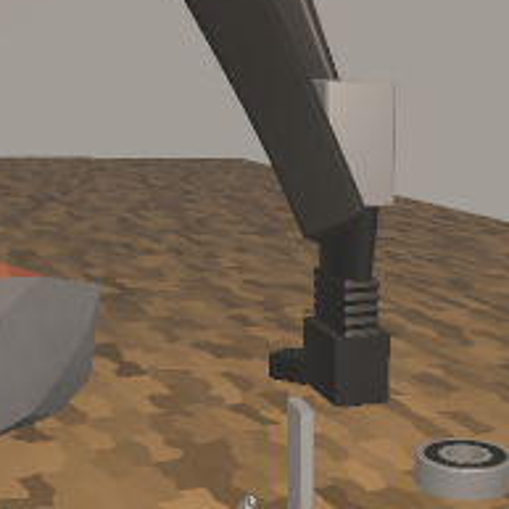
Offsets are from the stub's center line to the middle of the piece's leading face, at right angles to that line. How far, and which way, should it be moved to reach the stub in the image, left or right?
10.1 mm left
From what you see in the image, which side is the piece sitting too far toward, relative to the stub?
The right
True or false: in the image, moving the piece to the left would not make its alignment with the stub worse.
True
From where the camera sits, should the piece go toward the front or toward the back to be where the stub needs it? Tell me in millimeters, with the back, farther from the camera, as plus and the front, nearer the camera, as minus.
-6.8 mm
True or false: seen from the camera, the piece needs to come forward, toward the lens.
True
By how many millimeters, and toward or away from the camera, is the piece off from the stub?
6.8 mm away from the camera.
